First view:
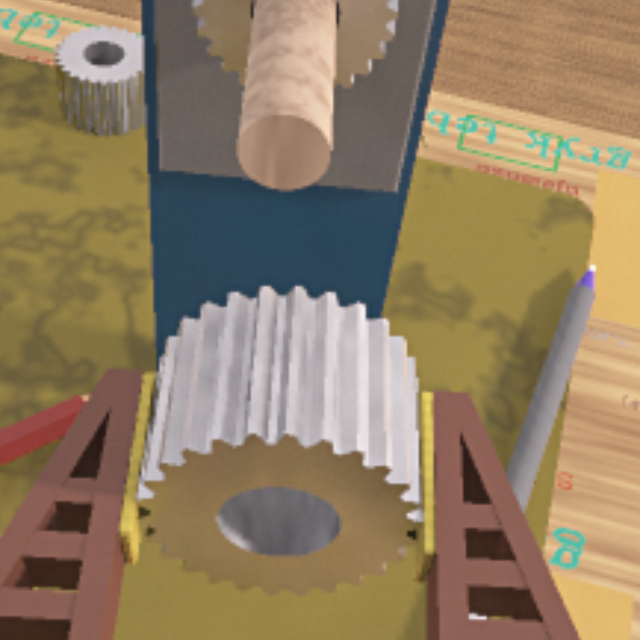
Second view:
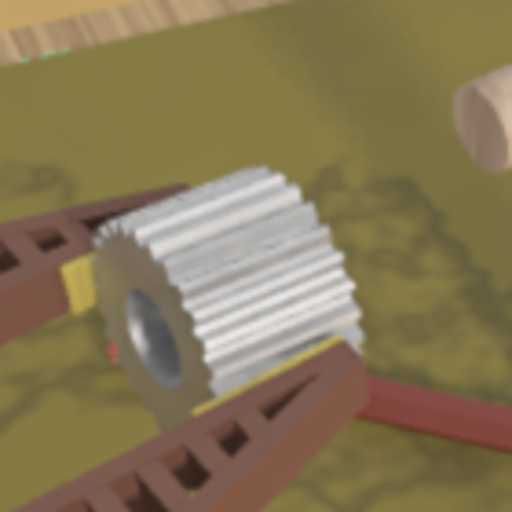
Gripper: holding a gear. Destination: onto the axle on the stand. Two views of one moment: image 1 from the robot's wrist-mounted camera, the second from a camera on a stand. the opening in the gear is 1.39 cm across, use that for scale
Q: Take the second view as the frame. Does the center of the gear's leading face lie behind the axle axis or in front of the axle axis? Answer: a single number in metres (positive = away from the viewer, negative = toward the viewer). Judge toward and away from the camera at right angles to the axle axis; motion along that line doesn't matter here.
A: 0.0044
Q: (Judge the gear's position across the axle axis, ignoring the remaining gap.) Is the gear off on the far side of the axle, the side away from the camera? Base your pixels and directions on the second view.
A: Yes
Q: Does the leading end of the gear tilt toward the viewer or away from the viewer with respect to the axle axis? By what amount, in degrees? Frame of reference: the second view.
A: Away, 2.0°
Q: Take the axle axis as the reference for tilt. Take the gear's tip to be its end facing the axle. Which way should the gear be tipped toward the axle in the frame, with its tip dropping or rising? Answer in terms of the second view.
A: rising
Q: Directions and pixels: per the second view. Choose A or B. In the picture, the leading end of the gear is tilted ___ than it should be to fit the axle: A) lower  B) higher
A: A
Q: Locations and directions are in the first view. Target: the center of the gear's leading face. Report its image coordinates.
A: (288,380)
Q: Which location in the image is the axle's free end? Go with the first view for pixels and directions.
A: (283,153)
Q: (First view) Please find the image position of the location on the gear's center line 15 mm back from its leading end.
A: (282,476)
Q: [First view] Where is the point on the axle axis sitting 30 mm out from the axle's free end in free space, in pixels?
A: (270,316)
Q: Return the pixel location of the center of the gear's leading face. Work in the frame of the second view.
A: (296,281)
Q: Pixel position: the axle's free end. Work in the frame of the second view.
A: (480,129)
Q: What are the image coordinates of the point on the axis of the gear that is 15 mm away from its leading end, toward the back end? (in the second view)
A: (198,321)
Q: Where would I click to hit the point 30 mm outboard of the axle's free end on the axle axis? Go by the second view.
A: (296,211)
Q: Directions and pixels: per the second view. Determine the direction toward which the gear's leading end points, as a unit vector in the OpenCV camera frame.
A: [0.79, -0.37, 0.49]
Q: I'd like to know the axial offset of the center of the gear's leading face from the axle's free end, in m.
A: 0.0324 m
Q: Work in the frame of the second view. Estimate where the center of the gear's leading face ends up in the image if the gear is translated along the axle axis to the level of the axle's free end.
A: (491,190)
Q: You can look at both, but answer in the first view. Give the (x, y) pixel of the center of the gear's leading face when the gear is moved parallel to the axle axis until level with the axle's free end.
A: (299,205)
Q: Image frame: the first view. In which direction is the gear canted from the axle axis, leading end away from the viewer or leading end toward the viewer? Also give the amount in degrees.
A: Away, 2.9°
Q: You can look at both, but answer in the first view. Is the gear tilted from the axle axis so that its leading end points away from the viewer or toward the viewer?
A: Away
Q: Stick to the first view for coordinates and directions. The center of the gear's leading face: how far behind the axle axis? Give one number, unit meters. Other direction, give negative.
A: 0.0090
